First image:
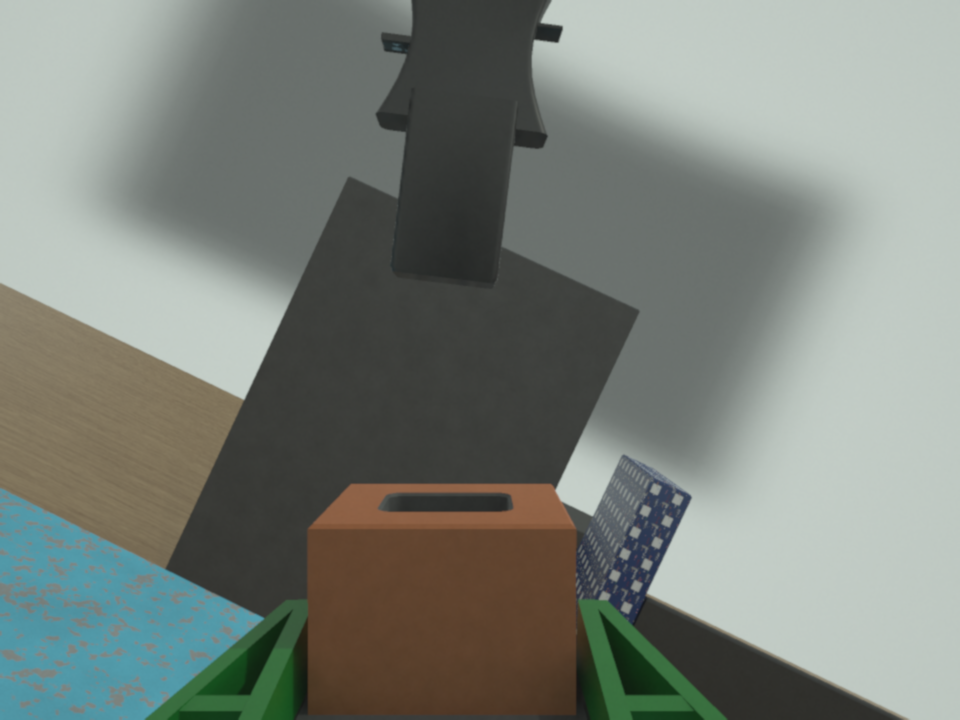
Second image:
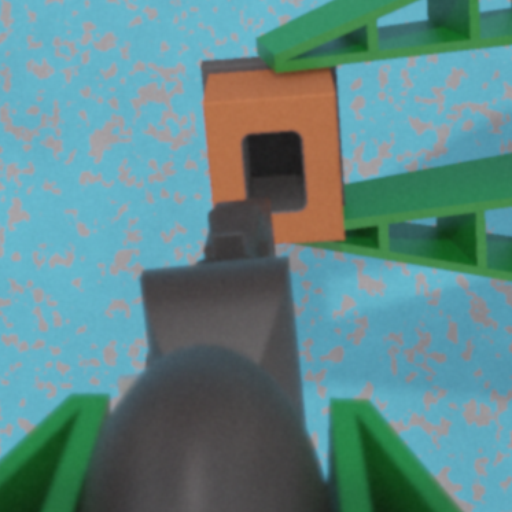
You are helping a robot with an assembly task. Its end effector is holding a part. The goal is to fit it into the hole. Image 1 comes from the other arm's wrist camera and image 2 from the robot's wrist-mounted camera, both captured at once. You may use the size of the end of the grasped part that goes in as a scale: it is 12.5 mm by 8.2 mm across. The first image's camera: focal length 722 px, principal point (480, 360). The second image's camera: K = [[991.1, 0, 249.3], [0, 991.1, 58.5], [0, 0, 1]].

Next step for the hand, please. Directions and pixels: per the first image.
Tilt the part's back end 7 deg left, pivoting on its tip. Move the part 4 mm to the near side. Then push it straight in.

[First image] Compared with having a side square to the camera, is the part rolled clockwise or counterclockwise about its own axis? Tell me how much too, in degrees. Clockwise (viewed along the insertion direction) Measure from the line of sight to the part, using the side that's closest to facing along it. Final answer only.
clockwise, 2 deg

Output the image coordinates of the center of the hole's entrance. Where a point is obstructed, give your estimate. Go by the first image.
(447, 501)

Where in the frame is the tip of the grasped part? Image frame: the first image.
(444, 280)

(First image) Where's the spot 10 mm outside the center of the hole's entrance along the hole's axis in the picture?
(446, 414)

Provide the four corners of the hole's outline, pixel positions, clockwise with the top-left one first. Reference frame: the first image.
(390, 492), (507, 492), (511, 511), (378, 511)

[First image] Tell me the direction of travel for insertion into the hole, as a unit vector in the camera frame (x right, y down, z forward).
[0.00, 1.00, 0.01]

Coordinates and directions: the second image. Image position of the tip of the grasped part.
(246, 240)

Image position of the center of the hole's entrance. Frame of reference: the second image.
(274, 173)

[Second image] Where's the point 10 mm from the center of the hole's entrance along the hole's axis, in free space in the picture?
(274, 194)

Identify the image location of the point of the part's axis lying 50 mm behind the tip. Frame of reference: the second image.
(228, 398)

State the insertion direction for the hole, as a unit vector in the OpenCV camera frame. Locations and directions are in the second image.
[0.02, -0.24, 0.97]

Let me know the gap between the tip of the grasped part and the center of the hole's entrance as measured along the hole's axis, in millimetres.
26 mm

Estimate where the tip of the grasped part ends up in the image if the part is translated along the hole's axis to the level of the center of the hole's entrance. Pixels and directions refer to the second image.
(250, 177)

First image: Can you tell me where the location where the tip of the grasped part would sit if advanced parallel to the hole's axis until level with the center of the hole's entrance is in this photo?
(444, 494)
